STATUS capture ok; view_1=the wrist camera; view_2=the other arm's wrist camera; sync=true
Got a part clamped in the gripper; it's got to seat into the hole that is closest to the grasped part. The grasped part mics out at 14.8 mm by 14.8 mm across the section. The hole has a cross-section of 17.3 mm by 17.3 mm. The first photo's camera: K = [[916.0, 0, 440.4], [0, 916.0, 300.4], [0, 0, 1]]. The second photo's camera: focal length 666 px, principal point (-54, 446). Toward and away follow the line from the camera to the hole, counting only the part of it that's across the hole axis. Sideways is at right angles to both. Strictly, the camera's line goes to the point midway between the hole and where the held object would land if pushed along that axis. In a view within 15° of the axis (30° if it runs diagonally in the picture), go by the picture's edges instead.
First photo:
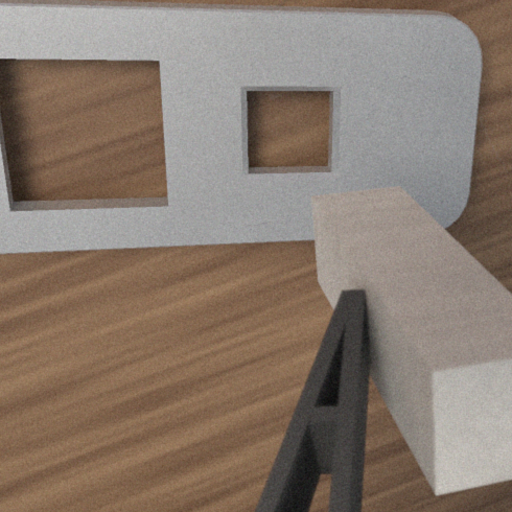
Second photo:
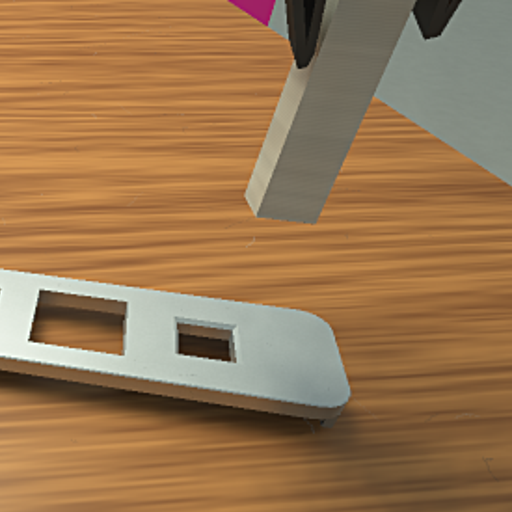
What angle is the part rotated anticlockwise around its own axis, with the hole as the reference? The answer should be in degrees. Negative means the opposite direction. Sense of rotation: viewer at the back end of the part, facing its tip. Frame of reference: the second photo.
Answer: 4

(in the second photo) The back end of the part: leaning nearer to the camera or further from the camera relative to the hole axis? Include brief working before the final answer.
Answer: Tip at (278, 209)
30 mm back along its center line: (330, 81)
If it were straight, that would be at (329, 84)
The difference has a component of 4.0 px further from the camera
At about 1.38 px/mm, that's 4.0 / 1.38 = 2.9 mm
Its back end leans asin(2.9 / 30) = 6° that way, so its tip points nearer to the camera
Final answer: Further

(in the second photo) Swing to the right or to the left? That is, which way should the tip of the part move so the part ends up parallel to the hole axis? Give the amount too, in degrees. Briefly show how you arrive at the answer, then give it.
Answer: Tip at (278, 209)
30 mm back along its center line: (330, 81)
If it were straight, that would be at (329, 84)
The difference has a component of 0.5 px to the right
At about 4.73 px/mm, that's 0.5 / 4.73 = 0.1 mm
Its back end leans asin(0.1 / 30) = 0° that way
Final answer: 0°

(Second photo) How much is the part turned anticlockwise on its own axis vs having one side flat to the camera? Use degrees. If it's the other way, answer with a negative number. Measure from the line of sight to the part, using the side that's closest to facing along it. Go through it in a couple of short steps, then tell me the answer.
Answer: Across its tip, its midline runs from (249, 206) to (307, 213)
Square to the camera, that would run from (249, 202) to (308, 216)
So it's rolled about 20° anticlockwise
Final answer: 20

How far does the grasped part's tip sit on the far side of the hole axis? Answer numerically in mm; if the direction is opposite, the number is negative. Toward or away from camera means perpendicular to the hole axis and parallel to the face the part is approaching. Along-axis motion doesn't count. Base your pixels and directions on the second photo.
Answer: -1.4

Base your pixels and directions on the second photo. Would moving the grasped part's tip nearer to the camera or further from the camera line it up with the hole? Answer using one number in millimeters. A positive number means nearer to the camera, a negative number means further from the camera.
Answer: -1.4
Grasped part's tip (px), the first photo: (358, 233)
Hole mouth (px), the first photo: (291, 134)
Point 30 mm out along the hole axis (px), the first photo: (316, 187)
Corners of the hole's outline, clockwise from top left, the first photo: (247, 92), (334, 92), (332, 174), (248, 176)
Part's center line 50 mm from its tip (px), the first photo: (459, 366)
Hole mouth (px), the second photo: (207, 339)
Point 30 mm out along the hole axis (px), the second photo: (239, 252)
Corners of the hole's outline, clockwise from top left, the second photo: (178, 319), (233, 327), (238, 360), (179, 351)
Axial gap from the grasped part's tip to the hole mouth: 44.6 mm
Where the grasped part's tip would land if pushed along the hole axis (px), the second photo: (223, 346)
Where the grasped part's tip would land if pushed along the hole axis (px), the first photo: (314, 147)
